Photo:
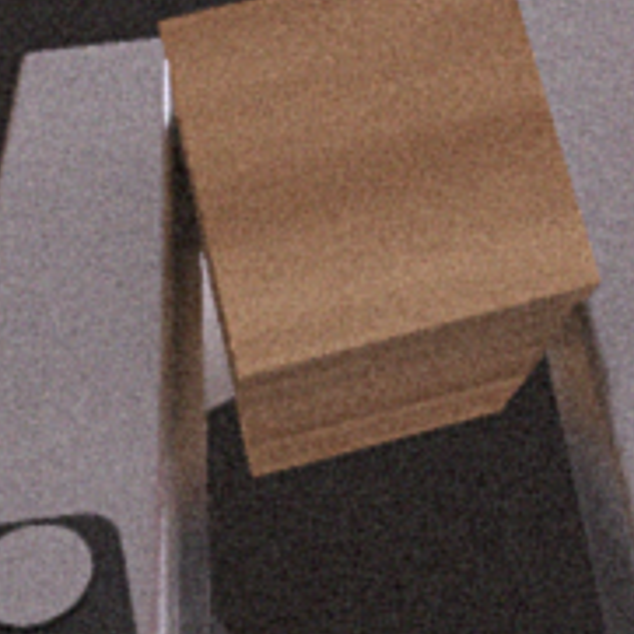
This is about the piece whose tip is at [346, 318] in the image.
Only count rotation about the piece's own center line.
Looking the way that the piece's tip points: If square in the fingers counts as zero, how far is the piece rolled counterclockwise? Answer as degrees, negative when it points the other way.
+8
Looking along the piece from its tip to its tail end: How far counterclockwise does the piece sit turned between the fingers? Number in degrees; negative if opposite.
-8
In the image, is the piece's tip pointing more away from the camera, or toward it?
Away
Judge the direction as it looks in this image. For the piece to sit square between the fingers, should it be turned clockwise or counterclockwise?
Clockwise
